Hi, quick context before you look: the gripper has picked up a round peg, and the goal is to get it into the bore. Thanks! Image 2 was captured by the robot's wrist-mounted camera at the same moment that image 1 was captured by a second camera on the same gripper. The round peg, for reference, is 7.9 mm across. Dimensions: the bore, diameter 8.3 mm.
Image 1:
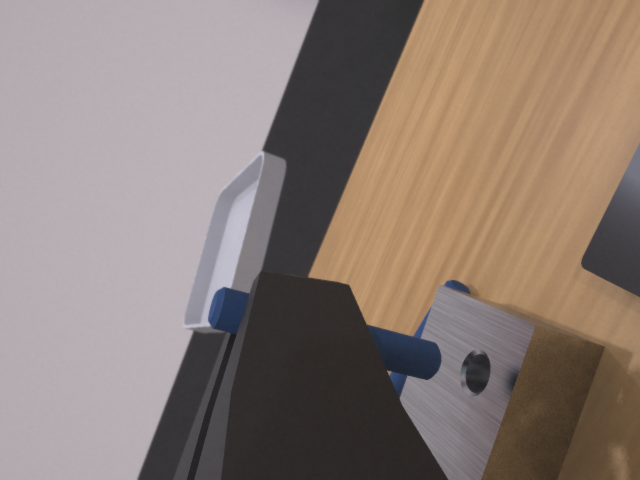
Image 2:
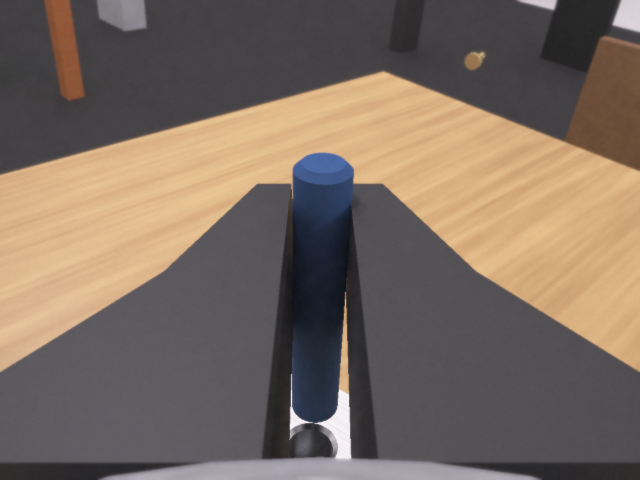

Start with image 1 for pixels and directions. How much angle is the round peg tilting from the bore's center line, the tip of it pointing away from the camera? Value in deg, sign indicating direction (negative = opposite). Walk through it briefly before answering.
Tip at [433, 361]
30 mm back along its center line: [298, 327]
If it were straight, that would be at [301, 326]
The difference has a component of 2.7 px away from the camera
At about 1.81 px/mm, that's 2.7 / 1.81 = 1.5 mm
Its tail end leans asin(1.5 / 30) = 3° that way, so its tip points toward the camera
Answer: -3
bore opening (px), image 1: [474, 372]
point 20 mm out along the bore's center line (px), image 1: [394, 351]
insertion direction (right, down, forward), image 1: [0.90, 0.29, 0.34]
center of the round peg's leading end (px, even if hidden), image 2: [314, 408]
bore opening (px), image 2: [310, 445]
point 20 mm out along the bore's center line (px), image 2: [319, 369]
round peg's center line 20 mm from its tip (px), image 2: [317, 320]
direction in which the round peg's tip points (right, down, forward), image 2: [-0.03, 0.83, 0.56]
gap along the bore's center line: 10.4 mm
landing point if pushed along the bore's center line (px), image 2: [310, 445]
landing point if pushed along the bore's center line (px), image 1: [474, 372]

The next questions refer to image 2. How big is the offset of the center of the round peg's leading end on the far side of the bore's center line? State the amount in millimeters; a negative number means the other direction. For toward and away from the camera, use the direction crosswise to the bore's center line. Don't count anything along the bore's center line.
0.0
